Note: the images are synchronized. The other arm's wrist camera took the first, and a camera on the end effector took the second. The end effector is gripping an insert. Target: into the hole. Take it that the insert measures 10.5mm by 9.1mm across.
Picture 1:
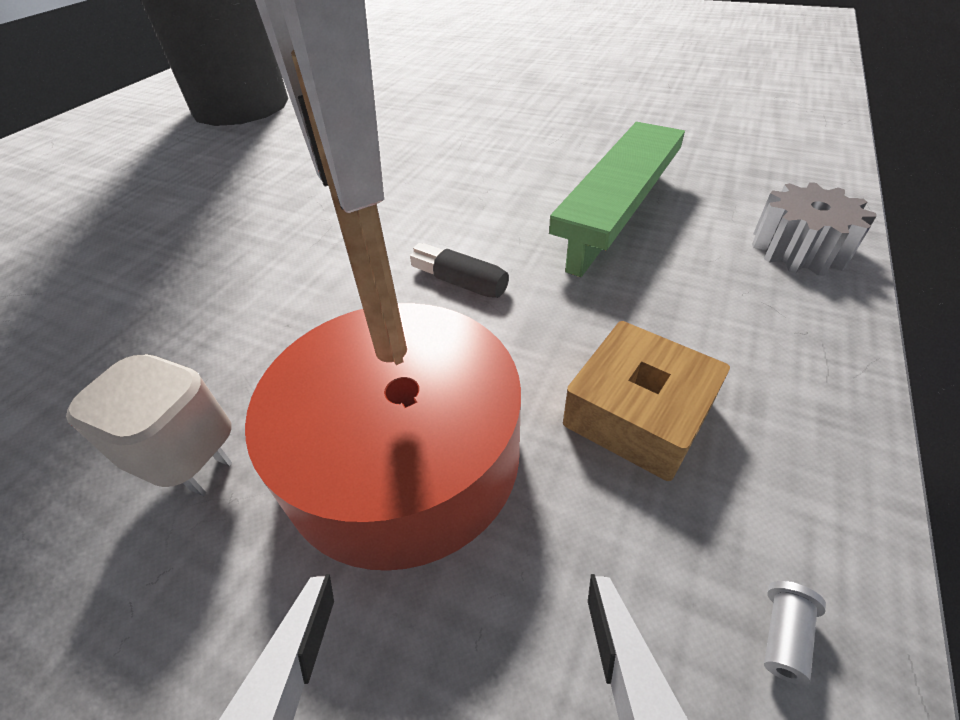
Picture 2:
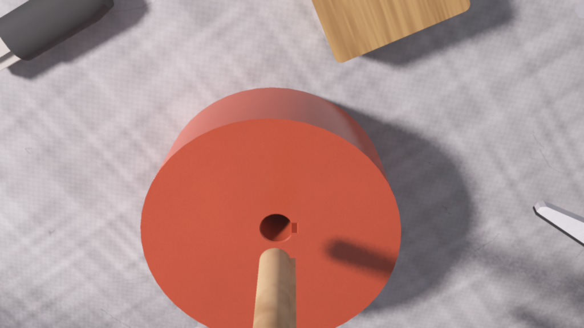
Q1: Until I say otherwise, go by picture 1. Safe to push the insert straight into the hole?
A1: Yes. It's lined up and straight, so slide it straight in.
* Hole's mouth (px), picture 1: [401, 390]
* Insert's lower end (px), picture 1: [391, 350]
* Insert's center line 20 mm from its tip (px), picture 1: [378, 296]
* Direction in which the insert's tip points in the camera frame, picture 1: [0.04, 0.68, 0.73]
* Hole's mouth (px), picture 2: [276, 228]
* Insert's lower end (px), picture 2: [275, 261]
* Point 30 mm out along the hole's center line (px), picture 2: [273, 286]
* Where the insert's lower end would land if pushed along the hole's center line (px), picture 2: [276, 229]
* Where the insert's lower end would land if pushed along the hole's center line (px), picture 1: [401, 390]
